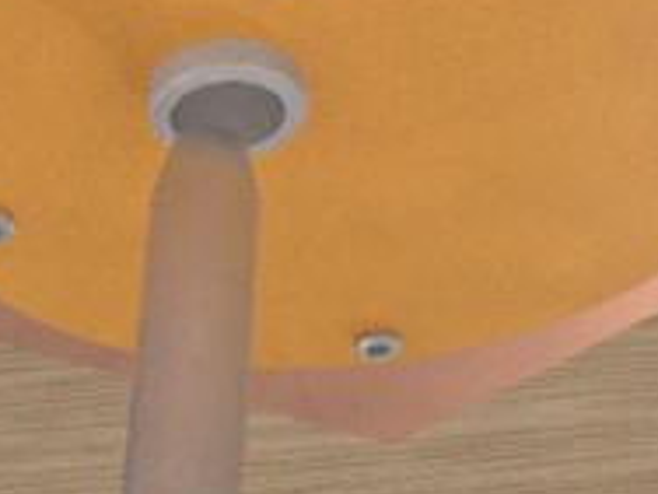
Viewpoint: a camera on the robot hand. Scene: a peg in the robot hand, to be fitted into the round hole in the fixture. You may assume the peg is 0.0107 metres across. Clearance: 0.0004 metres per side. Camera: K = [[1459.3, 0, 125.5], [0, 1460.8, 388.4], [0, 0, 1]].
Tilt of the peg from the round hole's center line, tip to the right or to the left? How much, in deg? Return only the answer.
right, 6°

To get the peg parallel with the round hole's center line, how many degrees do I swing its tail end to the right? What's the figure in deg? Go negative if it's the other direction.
+6

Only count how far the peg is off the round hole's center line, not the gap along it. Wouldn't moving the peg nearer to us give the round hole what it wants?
Yes

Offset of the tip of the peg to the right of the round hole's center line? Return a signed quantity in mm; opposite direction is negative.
-1.9

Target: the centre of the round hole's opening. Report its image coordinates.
(227, 116)

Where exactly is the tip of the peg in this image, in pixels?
(209, 147)

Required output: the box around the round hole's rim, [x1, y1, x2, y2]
[169, 81, 286, 150]

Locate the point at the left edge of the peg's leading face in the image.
(172, 146)

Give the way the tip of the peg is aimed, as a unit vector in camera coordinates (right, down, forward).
[0.09, -0.90, 0.43]

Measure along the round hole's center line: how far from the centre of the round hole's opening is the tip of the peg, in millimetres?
2.6 mm

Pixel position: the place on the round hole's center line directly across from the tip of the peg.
(228, 138)

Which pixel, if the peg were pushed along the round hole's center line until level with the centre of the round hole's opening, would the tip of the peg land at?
(208, 125)
